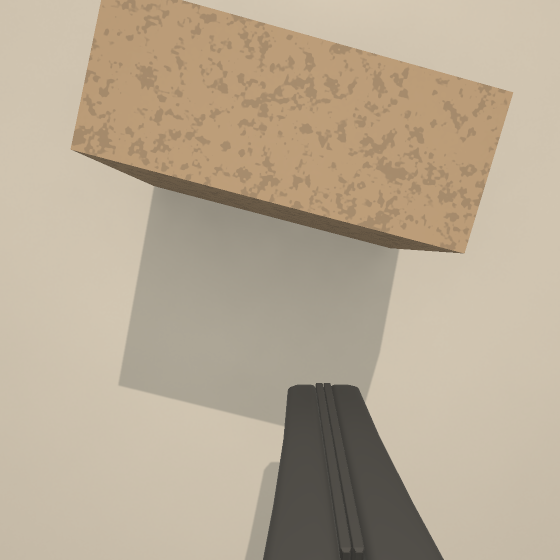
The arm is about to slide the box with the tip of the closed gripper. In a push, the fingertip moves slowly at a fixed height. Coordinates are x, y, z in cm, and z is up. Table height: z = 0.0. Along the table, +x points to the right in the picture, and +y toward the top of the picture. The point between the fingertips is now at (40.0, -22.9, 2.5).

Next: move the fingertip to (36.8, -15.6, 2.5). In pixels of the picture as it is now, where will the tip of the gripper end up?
(165, 48)

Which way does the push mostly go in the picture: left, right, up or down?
up

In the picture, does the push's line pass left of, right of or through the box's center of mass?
Left of it

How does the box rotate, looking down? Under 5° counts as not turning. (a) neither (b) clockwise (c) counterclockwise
b

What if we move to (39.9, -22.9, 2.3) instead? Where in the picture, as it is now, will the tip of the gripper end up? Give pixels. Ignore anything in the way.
(319, 391)

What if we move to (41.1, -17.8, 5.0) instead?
(420, 125)

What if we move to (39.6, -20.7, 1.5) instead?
(301, 291)

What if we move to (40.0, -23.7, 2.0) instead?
(318, 419)
